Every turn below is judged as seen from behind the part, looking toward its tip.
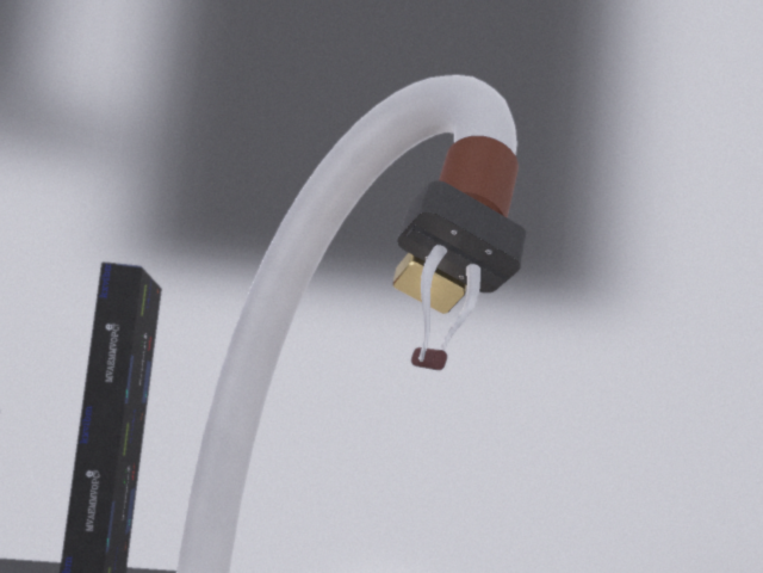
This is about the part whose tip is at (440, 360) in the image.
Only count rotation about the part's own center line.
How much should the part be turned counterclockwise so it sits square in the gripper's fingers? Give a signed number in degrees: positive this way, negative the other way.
+7
